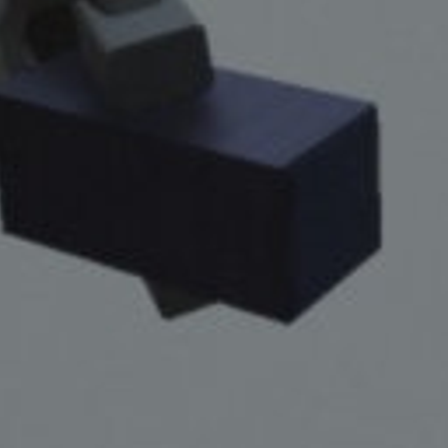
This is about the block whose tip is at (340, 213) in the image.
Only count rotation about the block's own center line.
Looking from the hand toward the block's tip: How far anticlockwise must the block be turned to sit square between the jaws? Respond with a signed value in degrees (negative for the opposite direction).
-9
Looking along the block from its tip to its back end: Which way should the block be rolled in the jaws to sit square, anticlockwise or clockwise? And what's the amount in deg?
9° anticlockwise
